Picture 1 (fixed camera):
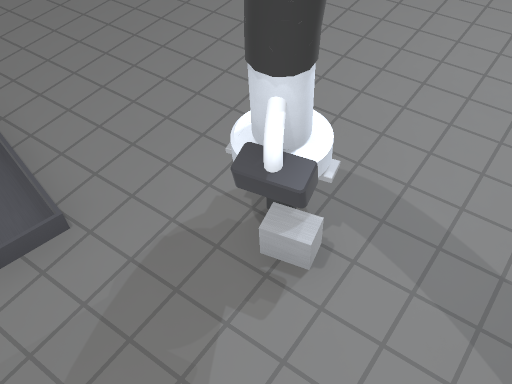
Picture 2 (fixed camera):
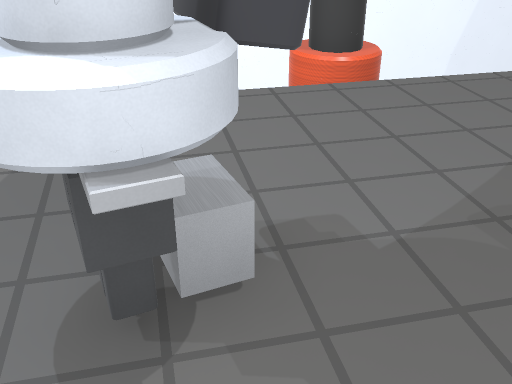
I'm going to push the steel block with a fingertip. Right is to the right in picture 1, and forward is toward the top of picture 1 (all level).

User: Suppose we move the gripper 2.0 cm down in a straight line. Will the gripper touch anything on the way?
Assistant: Yes
